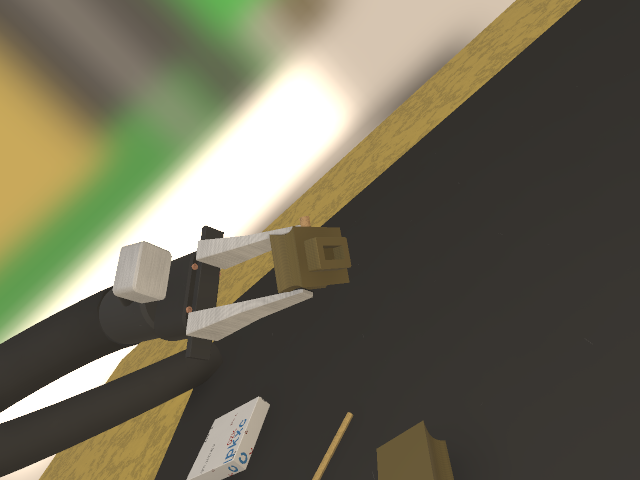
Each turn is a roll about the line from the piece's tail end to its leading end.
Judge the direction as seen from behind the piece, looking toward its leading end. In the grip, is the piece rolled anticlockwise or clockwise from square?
Clockwise
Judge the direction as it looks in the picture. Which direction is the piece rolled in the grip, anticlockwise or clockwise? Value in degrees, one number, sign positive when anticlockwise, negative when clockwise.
17.7
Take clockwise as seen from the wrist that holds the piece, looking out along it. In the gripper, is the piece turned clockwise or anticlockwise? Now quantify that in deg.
Clockwise, 17.7 degrees
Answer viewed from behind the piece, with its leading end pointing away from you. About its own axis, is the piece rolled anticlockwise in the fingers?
No
